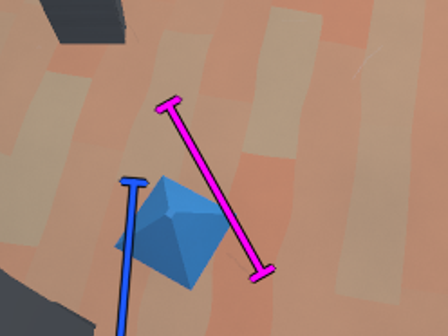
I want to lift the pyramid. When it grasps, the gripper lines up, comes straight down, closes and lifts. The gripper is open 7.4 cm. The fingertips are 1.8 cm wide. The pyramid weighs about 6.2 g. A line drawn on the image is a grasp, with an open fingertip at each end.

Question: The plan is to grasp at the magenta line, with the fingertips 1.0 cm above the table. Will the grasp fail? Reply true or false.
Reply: true
